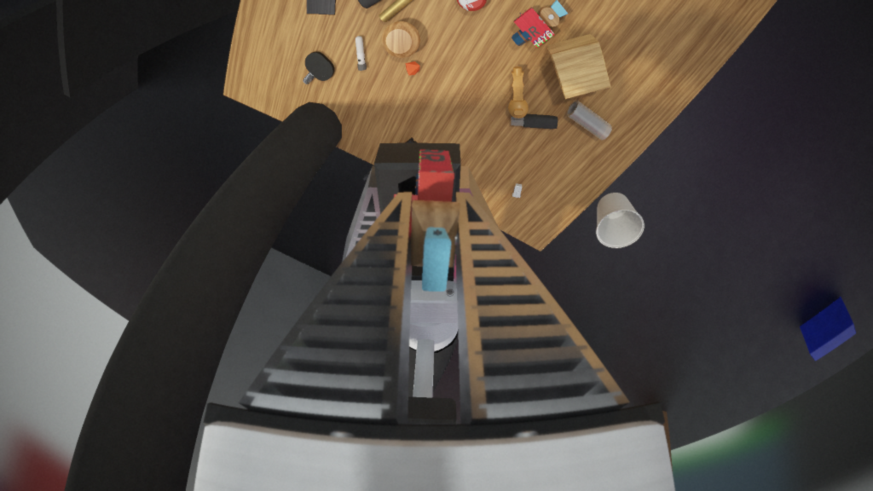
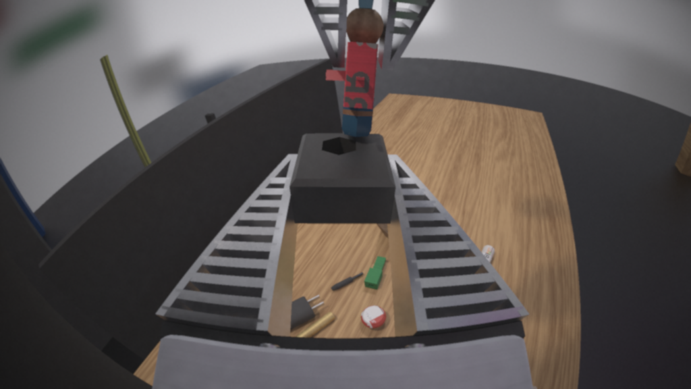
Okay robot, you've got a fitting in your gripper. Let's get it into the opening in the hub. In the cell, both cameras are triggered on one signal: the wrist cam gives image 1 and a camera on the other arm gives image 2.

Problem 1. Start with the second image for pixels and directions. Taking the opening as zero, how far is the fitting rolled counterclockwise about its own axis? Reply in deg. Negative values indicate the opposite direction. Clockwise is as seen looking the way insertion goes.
-4
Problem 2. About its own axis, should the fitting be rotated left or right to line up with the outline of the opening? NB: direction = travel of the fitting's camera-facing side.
right
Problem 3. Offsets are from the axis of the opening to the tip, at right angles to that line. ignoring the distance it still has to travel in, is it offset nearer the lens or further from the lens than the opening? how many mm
further from the lens, 7.5 mm
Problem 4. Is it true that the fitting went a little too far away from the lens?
Yes
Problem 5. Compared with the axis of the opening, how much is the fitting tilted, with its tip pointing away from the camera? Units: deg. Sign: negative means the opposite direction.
-13
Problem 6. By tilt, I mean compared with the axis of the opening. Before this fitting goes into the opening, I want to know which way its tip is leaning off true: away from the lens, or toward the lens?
Toward the lens
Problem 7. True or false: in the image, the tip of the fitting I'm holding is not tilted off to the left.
False
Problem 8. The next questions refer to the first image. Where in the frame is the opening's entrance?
[414, 191]
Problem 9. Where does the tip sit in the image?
[430, 180]
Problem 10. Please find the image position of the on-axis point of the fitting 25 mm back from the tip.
[432, 205]
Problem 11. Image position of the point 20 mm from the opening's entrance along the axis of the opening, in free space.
[411, 220]
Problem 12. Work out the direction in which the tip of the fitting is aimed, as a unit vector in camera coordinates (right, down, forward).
[-0.04, -0.53, 0.85]
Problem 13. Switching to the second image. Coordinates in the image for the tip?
[356, 133]
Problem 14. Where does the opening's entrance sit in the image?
[339, 145]
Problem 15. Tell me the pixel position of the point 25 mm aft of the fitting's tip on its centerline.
[360, 77]
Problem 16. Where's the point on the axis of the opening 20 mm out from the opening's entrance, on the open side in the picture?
[339, 100]
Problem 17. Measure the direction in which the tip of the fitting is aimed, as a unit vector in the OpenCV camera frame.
[-0.06, 0.91, 0.42]
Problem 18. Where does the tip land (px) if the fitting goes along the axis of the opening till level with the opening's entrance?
[356, 137]
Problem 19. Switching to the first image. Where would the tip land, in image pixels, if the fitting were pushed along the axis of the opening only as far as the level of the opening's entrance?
[430, 178]
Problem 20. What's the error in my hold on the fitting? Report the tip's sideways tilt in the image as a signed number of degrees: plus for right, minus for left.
-2°
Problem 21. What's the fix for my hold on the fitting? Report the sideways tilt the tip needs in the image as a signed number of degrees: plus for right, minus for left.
2°
